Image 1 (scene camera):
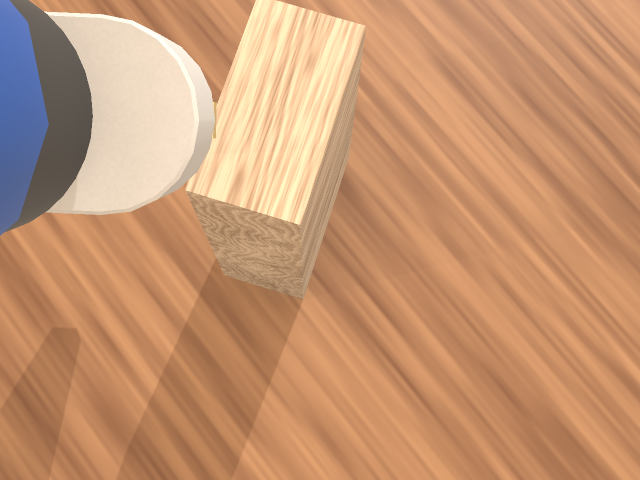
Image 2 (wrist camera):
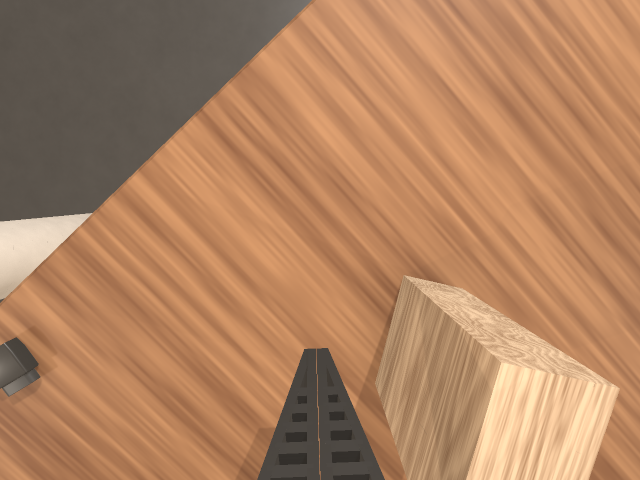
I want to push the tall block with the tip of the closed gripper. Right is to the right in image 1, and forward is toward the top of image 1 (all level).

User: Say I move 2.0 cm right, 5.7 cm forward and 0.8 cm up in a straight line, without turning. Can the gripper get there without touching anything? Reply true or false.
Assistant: true
